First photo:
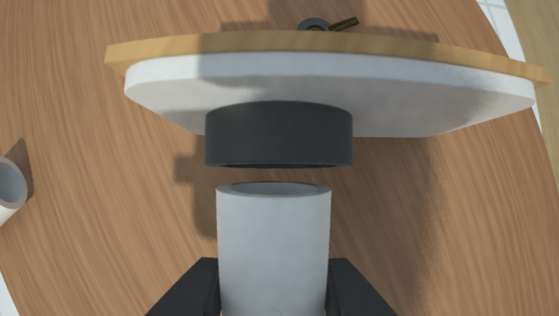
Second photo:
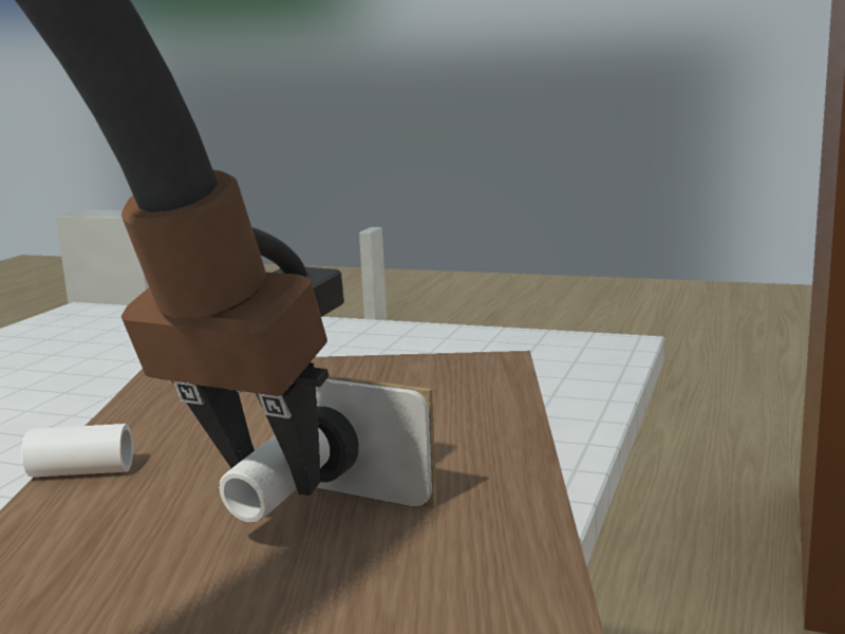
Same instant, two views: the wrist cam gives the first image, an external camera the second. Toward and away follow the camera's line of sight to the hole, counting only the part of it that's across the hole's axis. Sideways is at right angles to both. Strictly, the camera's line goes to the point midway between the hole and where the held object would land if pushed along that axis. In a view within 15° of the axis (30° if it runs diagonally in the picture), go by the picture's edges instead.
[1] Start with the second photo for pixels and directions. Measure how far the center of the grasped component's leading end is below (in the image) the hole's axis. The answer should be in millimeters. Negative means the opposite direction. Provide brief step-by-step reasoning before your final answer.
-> Leading end at (307, 443), hole at (315, 448)
Gap along the axis ≈ 6.9 mm
Pushed straight in, it lands at (312, 440)
Its miss has a component of 8.5 px up in the image
Scale that way ≈ 1.48 px/mm
Offset = 8.5 / 1.48 = 5.7 mm
So: -5.7
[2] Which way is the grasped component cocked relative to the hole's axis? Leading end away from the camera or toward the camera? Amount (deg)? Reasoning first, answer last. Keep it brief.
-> If it were straight, the grasped component would be seen about 41° from end-on
It's seen about 45° from end-on
Its rear end leans 45 - 41 = 4° away from the camera, so its leading end points toward the camera
So: 4 deg toward
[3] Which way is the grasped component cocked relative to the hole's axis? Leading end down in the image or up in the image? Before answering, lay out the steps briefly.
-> Leading end at (307, 443)
50 mm back along its center line: (262, 480)
If it were straight, that would be at (262, 472)
The difference has a component of 6.6 px down in the image
At about 1.6 px/mm, that's 6.6 / 1.6 = 4.1 mm
Its rear end leans asin(4.1 / 50) = 5° that way, so its leading end points up in the image
So: up
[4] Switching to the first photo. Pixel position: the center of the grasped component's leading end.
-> (273, 187)
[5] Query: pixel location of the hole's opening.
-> (278, 166)
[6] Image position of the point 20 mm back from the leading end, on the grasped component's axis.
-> (273, 248)
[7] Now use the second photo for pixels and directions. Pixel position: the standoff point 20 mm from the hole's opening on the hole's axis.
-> (298, 459)
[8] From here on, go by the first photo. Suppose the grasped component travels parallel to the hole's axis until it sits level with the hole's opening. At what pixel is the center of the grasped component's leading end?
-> (273, 165)
